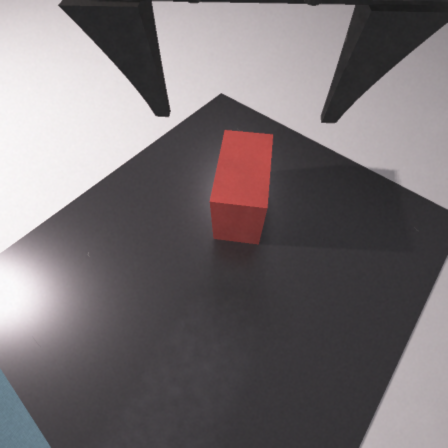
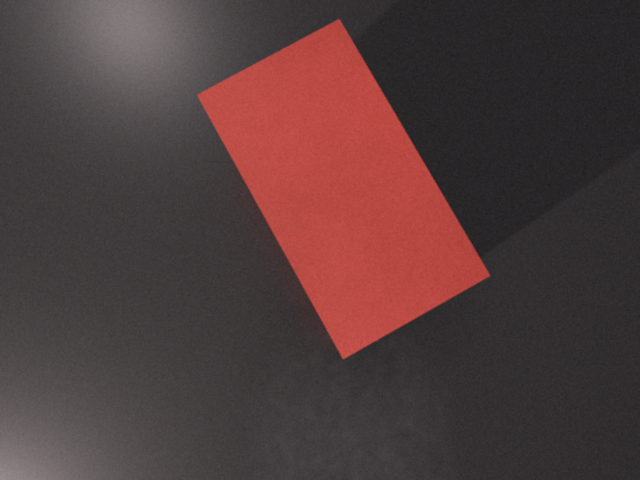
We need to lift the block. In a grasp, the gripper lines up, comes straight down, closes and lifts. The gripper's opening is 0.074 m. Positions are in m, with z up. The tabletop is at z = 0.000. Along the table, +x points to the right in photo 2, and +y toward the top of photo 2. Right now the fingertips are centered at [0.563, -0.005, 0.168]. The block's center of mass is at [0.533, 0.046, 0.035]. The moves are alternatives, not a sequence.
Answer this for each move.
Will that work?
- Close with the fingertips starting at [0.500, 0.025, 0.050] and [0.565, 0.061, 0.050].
Yes
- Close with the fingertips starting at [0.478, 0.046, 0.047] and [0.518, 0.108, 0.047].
No
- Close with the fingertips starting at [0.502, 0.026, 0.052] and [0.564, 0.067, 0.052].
Yes
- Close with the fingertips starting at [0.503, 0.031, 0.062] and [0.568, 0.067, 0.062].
Yes
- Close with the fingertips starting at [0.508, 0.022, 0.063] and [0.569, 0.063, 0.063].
Yes
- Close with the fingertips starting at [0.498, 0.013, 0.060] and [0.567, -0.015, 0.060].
No
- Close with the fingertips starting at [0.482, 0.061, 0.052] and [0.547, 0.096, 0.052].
Yes
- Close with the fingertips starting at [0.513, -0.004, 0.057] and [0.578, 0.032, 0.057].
Yes
